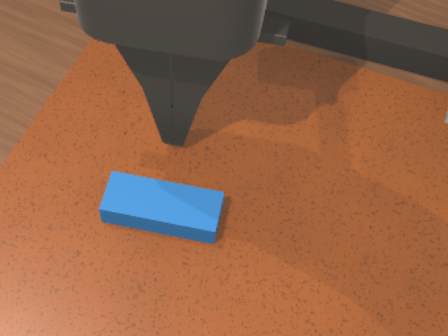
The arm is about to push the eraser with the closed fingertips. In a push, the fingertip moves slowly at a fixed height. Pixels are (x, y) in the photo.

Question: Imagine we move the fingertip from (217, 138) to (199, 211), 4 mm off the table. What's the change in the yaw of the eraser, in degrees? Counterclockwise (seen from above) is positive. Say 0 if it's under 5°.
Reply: -17
